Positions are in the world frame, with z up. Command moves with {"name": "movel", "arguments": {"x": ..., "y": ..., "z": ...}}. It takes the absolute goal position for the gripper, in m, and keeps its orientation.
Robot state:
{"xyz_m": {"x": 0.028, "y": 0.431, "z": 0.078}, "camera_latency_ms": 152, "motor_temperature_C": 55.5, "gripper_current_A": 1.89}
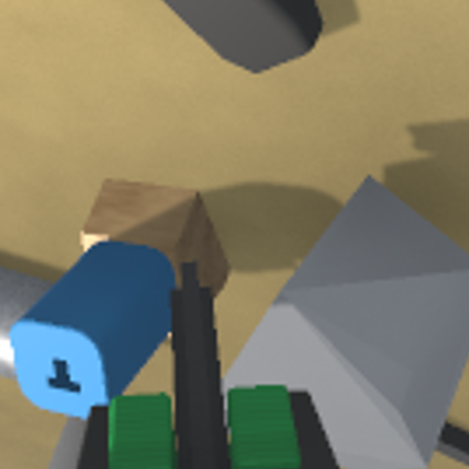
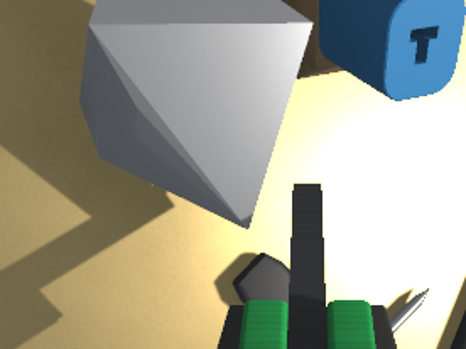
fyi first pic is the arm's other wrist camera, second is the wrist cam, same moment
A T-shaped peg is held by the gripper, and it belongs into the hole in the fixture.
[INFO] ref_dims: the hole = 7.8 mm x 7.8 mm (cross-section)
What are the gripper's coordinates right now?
{"x": 0.028, "y": 0.431, "z": 0.078}
